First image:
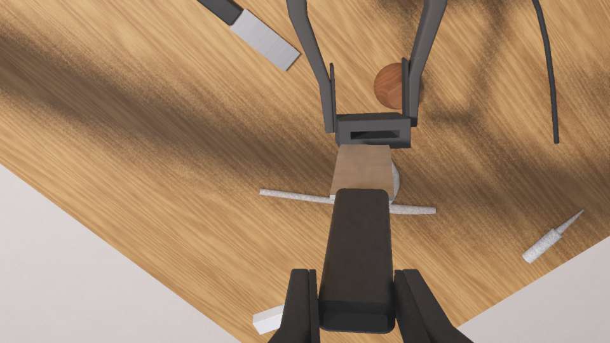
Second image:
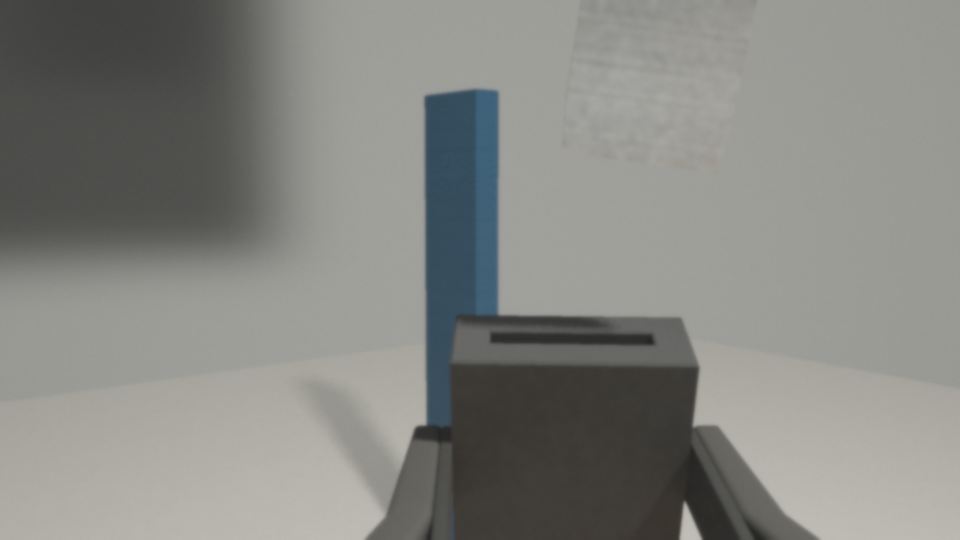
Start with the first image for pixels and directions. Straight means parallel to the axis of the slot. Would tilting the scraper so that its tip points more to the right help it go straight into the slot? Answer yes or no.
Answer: no
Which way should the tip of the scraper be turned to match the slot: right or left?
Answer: Left
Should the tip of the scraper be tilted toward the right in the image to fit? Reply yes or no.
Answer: no
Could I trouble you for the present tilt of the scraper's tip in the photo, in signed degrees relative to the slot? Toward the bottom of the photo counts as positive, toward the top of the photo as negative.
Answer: -9°
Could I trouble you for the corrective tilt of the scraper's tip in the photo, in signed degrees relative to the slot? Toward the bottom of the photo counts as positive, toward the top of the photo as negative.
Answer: +9°
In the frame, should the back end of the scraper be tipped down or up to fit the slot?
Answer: up
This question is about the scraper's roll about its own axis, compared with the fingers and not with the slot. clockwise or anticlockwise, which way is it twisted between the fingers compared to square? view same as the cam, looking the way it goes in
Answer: anticlockwise
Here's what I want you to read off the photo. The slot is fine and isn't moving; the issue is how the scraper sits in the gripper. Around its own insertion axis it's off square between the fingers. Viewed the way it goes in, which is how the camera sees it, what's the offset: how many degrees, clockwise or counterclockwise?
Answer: 2 degrees counterclockwise
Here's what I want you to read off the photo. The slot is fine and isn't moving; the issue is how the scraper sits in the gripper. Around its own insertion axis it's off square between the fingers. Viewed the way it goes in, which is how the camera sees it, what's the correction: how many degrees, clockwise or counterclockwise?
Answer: 2 degrees clockwise
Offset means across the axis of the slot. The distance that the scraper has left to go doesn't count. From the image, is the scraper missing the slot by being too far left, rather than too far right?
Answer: Yes
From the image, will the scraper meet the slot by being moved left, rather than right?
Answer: No
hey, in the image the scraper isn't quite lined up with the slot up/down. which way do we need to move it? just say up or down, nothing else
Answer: up
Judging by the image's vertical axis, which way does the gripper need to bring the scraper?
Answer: Up
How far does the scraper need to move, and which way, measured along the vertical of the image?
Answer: 1.5 mm toward the top
